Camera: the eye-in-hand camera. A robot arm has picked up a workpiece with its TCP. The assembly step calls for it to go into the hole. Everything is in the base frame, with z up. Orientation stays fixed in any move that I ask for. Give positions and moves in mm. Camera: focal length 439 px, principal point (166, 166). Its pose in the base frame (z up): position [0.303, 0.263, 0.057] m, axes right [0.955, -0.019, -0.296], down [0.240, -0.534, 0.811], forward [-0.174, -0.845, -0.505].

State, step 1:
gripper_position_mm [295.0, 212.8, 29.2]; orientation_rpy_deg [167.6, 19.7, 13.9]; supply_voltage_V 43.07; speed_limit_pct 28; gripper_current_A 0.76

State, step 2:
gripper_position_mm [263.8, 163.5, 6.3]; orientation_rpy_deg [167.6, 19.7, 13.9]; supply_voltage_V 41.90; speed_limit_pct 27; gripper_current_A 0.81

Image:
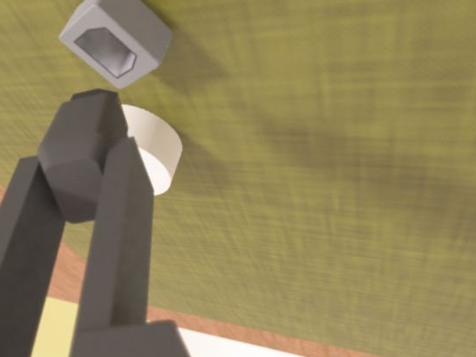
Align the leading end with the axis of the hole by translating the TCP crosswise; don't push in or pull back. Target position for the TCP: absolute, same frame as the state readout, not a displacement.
[258.1, 169.9, 6.3]
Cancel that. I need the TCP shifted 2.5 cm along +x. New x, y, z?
[288.8, 163.5, 6.3]
